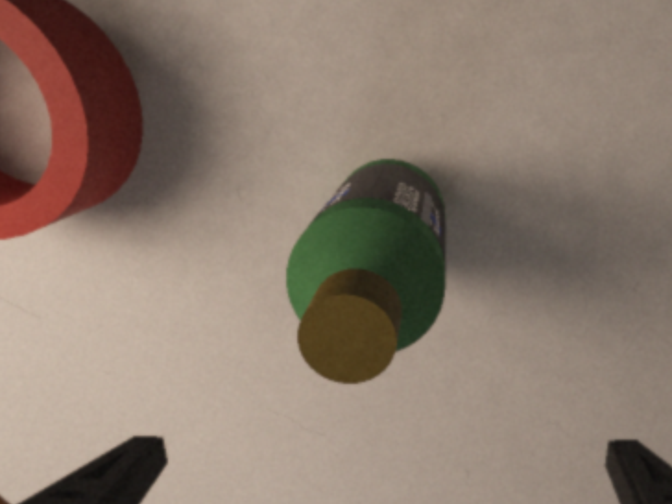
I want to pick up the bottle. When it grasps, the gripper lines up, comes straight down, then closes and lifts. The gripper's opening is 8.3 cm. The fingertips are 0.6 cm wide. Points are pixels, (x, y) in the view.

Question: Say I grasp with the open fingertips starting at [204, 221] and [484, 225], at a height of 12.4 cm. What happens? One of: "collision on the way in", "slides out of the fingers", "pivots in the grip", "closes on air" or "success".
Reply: closes on air
